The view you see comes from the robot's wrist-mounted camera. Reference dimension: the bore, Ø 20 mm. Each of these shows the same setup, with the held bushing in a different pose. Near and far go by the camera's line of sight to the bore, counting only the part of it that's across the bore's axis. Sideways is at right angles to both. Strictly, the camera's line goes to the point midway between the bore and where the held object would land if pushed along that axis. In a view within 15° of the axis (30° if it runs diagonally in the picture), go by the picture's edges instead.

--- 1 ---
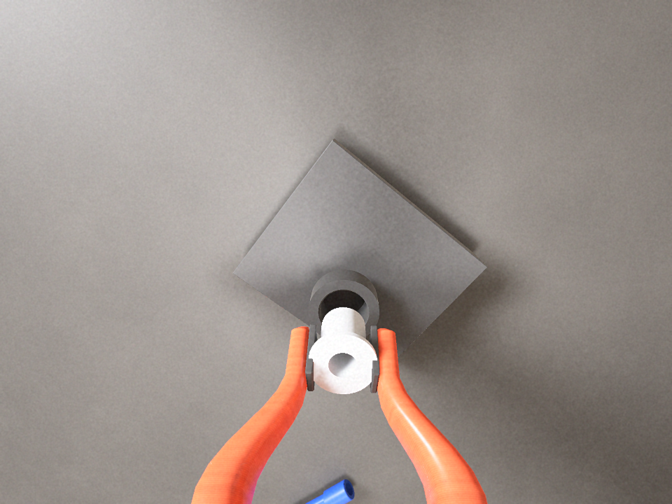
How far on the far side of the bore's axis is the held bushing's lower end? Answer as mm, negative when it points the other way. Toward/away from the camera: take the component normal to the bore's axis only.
0.0

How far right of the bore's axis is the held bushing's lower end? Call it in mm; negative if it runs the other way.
0.0

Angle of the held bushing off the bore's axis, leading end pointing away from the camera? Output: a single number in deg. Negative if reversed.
0
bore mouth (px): [343, 312]
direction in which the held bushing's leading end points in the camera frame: [0.02, -0.31, 0.95]

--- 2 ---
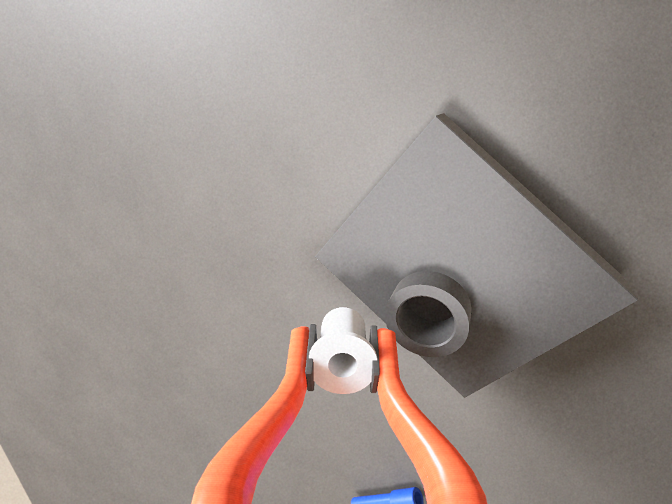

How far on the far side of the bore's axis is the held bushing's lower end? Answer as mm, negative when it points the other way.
17.3

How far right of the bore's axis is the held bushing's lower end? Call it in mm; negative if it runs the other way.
-25.4

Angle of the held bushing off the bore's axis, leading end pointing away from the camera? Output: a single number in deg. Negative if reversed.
12
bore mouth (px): [425, 322]
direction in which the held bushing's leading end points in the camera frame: [0.02, -0.31, 0.95]

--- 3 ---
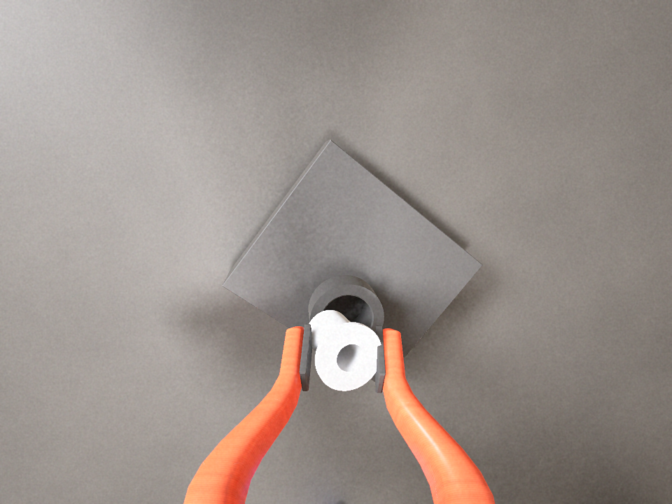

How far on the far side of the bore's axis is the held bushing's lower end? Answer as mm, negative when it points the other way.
0.4

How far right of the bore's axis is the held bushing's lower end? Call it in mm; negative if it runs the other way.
-8.4

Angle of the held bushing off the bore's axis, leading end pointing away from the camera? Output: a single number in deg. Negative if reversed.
2
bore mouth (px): [347, 319]
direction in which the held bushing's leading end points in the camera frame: [-0.34, -0.15, 0.93]

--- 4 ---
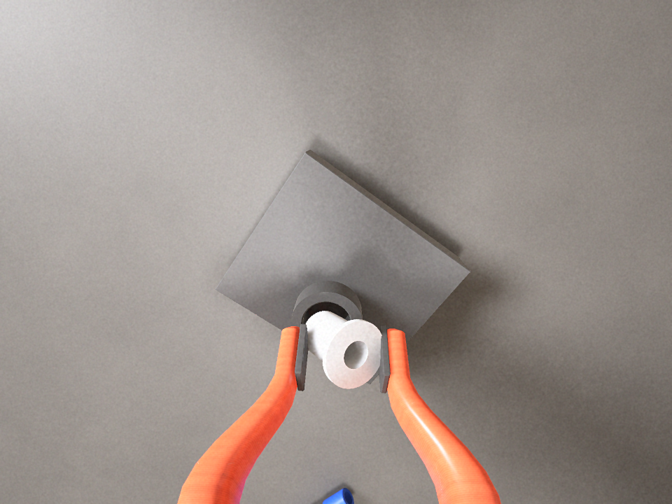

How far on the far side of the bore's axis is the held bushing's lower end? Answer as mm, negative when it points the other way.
-2.7

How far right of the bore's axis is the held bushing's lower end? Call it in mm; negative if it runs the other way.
-1.3

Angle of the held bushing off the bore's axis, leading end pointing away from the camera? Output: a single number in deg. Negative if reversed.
15
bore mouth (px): [326, 324]
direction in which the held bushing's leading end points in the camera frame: [-0.50, -0.11, 0.86]

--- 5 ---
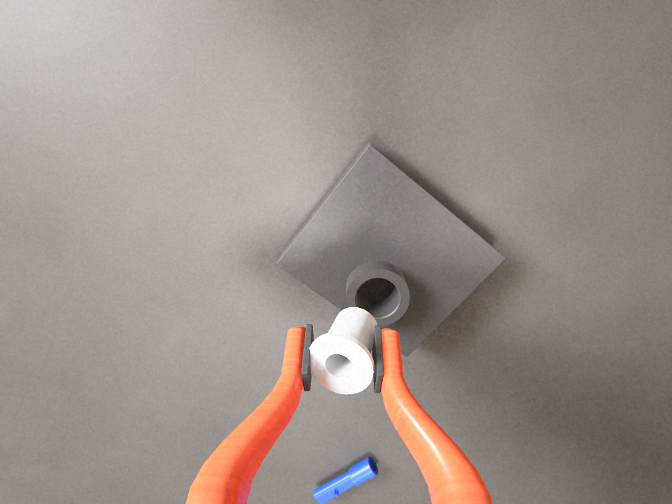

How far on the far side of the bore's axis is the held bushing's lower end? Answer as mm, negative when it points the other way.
-3.9

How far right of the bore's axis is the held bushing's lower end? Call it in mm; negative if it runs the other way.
-10.1

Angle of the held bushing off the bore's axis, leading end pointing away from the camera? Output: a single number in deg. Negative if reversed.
-1
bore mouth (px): [377, 298]
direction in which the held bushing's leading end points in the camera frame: [0.27, -0.34, 0.90]

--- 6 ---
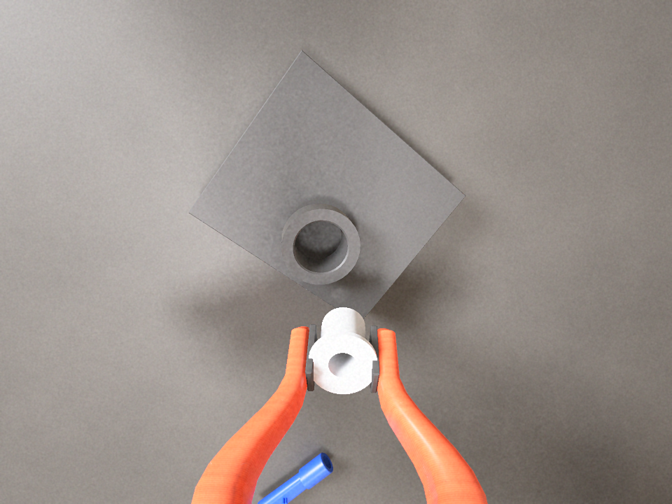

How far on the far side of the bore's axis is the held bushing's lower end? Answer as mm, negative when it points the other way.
30.9
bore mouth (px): [321, 248]
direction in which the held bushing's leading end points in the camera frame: [0.02, -0.31, 0.95]

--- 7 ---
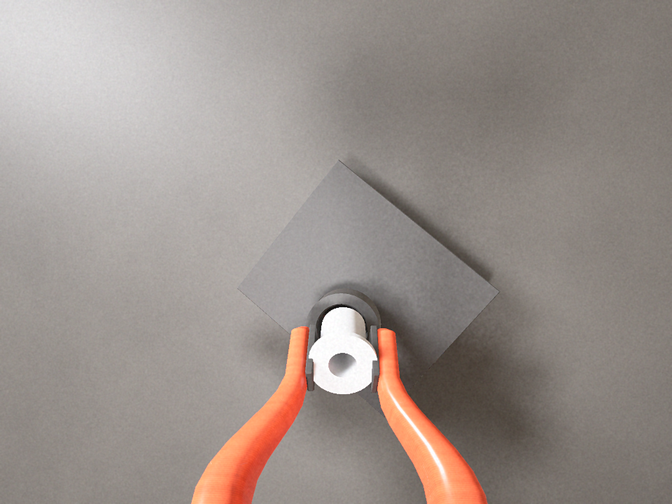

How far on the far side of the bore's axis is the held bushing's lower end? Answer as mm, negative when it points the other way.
-2.4

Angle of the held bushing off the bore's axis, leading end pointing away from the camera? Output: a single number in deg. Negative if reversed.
-10
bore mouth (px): [342, 330]
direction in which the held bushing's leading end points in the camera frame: [0.02, -0.31, 0.95]

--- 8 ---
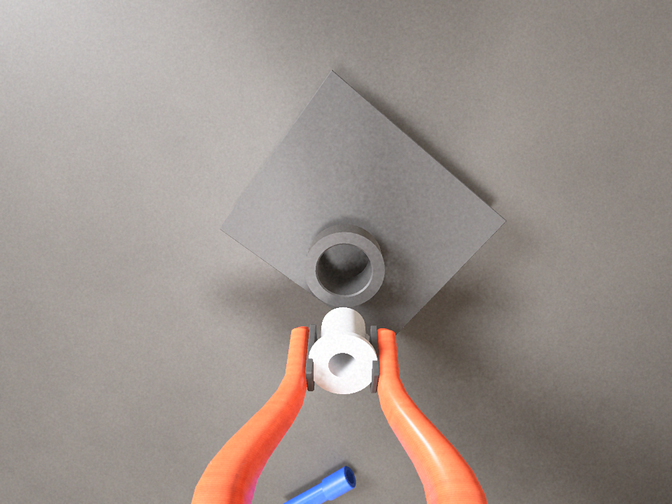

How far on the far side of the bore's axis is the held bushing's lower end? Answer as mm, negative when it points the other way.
22.8

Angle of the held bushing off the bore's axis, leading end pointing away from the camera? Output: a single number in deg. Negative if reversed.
0
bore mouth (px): [344, 270]
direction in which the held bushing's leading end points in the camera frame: [0.02, -0.31, 0.95]
